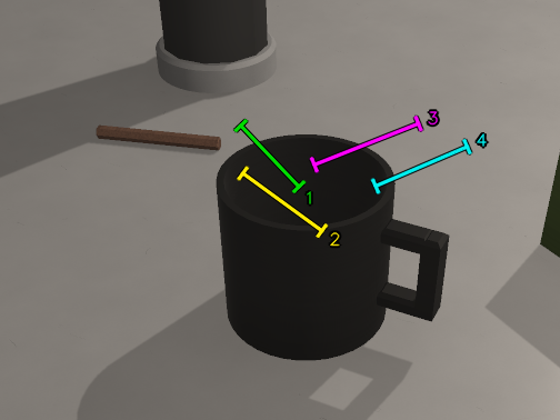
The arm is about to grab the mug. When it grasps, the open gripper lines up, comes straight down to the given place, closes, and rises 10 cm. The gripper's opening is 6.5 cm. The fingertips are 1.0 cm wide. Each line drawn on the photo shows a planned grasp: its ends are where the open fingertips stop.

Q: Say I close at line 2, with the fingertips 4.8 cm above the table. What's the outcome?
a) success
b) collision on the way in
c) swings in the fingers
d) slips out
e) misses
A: a
